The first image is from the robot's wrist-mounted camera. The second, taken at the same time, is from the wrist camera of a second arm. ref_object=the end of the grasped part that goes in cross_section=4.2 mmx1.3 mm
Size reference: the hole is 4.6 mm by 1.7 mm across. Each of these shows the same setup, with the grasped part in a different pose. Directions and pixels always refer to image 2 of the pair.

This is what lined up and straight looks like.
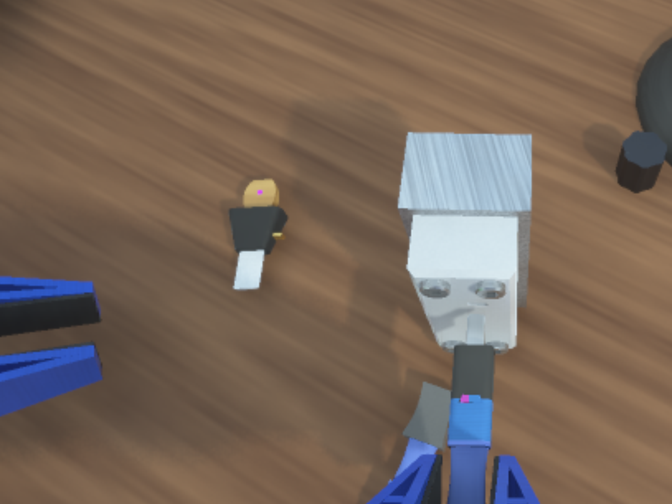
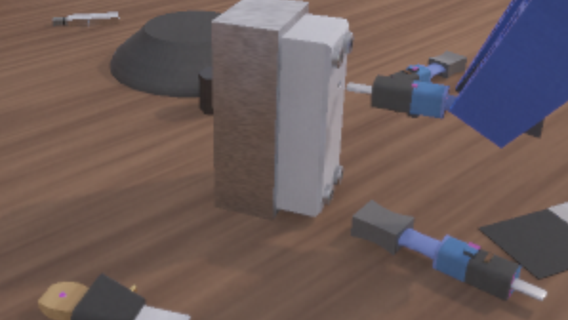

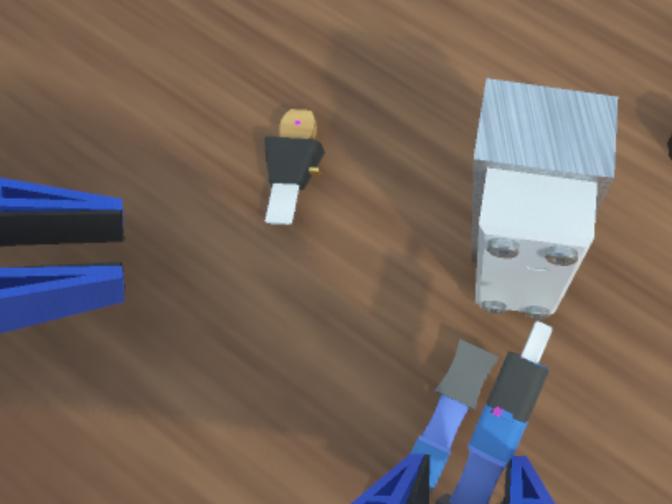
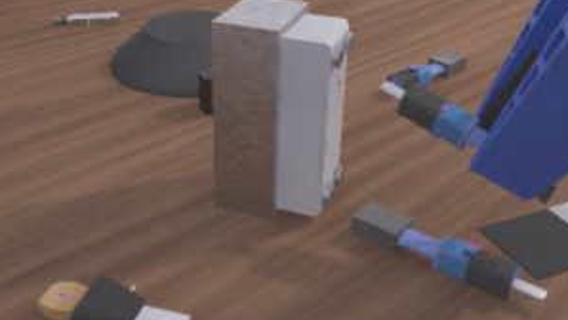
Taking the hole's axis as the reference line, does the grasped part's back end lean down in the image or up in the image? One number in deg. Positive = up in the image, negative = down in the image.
-20
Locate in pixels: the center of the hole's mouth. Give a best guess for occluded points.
[339, 85]
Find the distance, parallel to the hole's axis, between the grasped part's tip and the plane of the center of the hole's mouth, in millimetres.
12.7 mm

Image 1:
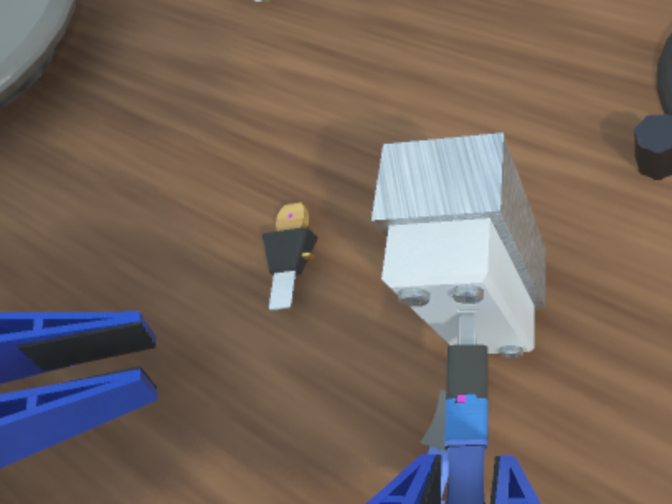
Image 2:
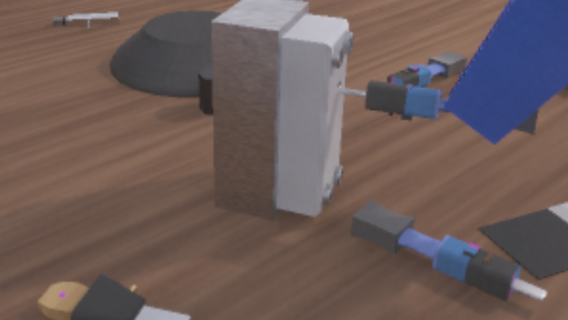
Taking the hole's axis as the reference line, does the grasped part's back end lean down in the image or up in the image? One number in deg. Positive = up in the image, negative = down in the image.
1
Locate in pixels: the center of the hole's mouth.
[339, 85]
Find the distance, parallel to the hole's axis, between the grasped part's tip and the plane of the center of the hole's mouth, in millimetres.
0.7 mm

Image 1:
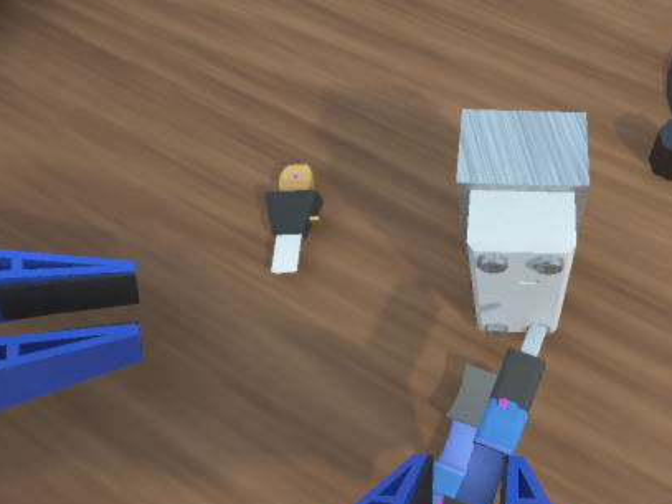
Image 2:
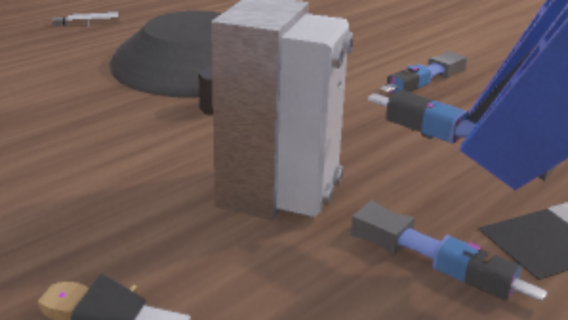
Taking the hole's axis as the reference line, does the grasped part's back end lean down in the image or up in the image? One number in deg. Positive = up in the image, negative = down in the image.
-9
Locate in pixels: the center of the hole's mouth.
[339, 85]
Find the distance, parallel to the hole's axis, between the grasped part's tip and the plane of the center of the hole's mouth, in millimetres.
9.4 mm

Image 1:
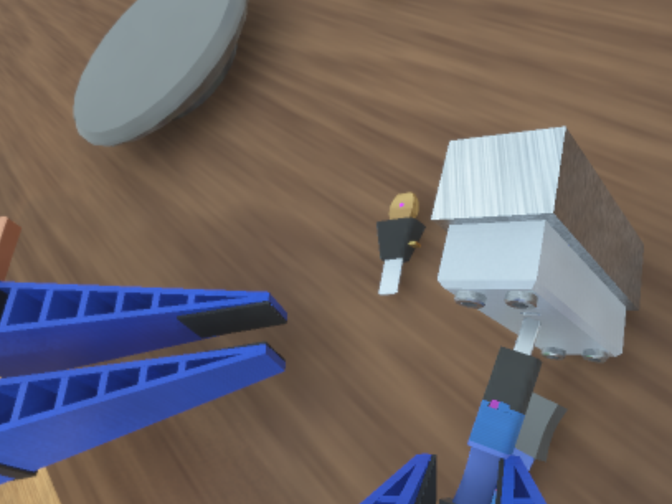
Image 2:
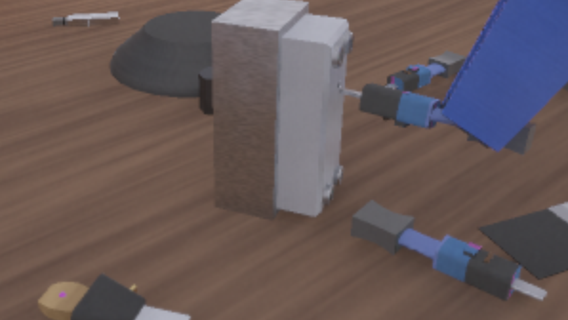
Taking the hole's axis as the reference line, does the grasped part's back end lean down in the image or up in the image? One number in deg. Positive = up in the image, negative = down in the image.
-5
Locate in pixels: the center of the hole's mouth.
[339, 85]
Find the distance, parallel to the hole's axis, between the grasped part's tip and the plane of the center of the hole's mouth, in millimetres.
0.8 mm
